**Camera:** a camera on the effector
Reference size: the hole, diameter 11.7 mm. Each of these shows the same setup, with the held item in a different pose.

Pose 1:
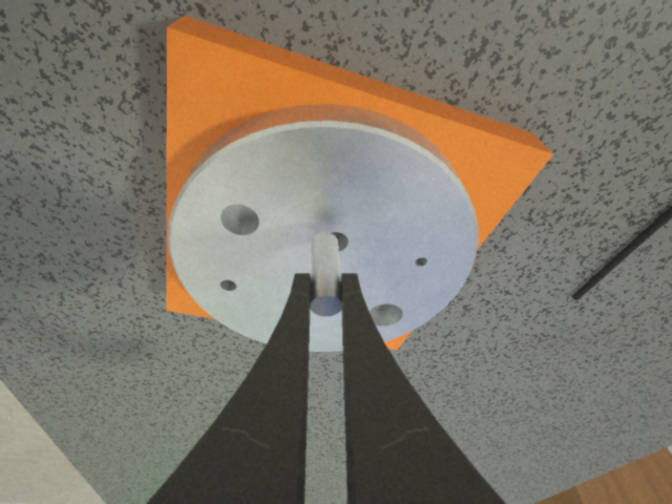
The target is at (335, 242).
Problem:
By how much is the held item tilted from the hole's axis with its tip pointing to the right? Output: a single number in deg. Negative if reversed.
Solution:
-1

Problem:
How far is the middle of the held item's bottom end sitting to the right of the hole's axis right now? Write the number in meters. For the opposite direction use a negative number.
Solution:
-0.0048

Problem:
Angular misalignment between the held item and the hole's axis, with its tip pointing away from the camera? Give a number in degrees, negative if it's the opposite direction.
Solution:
0

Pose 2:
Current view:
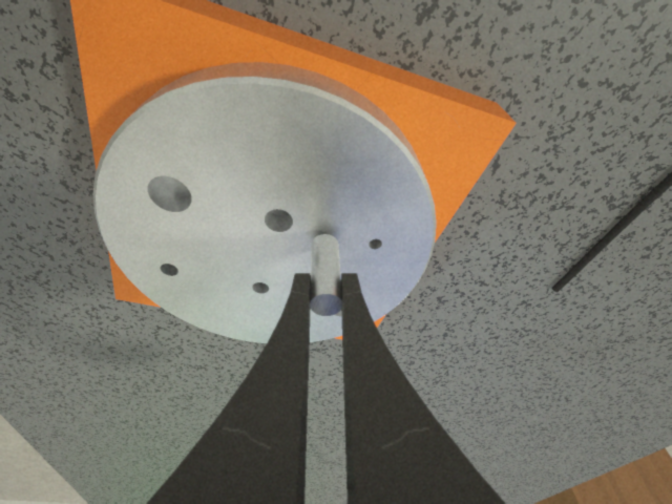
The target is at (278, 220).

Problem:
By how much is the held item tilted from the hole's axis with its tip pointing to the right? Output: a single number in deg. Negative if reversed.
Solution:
-1

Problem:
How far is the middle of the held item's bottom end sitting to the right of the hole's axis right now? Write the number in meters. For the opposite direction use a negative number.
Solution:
0.0198

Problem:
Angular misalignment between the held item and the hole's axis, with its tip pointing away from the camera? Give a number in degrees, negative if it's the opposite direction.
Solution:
3

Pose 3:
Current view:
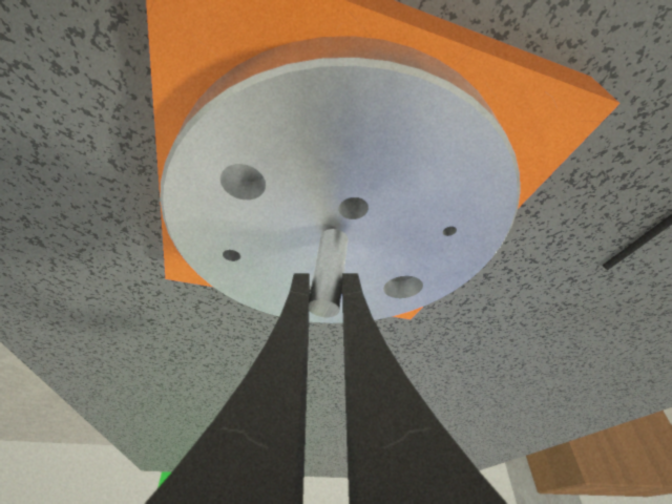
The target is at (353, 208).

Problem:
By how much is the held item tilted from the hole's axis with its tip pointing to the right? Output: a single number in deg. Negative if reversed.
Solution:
7

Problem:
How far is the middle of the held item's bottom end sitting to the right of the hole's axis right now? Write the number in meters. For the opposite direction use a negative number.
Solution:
-0.0083

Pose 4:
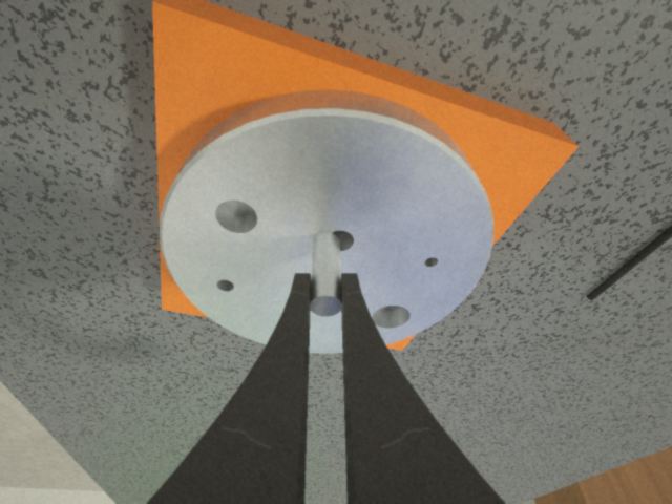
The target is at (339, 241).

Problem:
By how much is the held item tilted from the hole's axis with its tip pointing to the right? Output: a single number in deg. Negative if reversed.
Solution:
0

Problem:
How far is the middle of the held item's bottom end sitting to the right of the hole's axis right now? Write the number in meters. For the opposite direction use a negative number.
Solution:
-0.0058

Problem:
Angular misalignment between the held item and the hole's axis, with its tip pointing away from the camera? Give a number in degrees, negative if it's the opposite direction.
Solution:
2

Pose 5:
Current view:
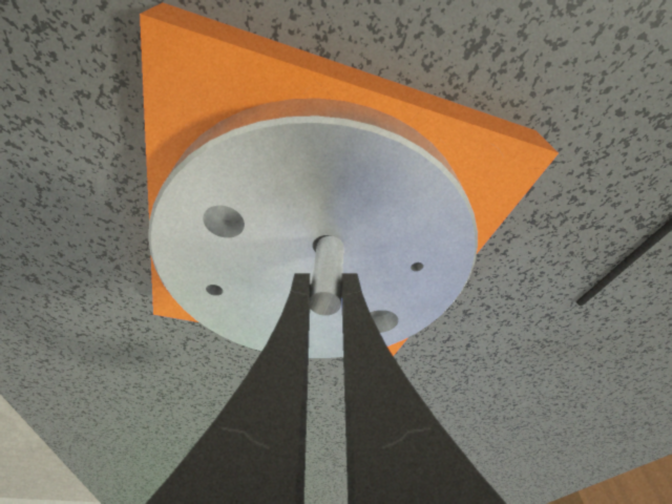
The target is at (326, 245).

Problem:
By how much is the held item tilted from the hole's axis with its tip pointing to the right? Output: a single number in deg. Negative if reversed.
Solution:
4

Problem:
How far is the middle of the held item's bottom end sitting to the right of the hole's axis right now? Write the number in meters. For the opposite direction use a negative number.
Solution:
0.0018

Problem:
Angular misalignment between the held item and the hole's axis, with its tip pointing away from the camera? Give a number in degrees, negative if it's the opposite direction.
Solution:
6
